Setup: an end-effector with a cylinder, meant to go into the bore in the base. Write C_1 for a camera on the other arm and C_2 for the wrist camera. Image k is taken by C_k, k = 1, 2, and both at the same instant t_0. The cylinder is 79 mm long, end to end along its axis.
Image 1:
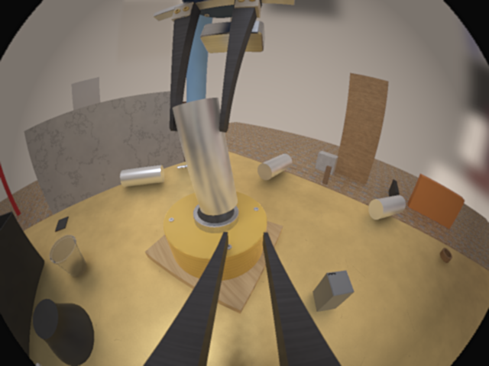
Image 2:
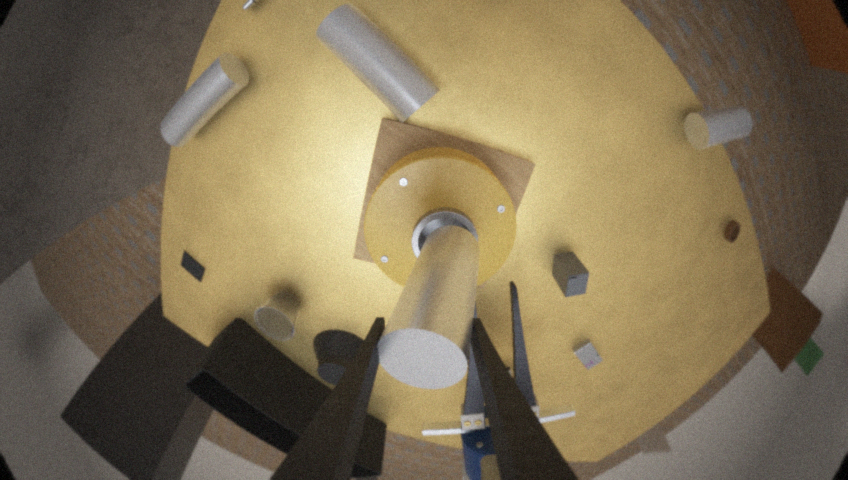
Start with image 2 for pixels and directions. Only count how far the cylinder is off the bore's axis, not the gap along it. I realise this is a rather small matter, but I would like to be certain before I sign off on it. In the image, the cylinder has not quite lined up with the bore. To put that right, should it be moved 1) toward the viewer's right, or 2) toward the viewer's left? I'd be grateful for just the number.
2

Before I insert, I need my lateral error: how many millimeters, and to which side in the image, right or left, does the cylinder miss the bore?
3 mm, right

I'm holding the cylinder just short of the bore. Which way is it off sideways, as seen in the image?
Right.

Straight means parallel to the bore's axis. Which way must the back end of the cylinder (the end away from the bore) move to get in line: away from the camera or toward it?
Away from the camera

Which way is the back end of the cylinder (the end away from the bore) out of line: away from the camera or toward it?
Toward it

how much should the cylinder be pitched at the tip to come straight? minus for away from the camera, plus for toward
+2.1°

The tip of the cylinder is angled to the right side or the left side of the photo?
It is angled to the right side.

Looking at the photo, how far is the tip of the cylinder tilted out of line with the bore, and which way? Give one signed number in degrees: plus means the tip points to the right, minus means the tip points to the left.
10.6°
